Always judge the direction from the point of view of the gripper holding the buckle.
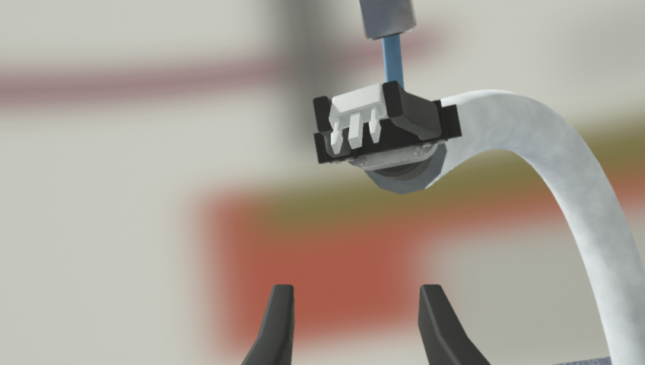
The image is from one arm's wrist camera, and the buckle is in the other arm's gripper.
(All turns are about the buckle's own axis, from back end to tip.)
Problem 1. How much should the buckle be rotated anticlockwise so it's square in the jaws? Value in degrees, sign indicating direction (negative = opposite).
5
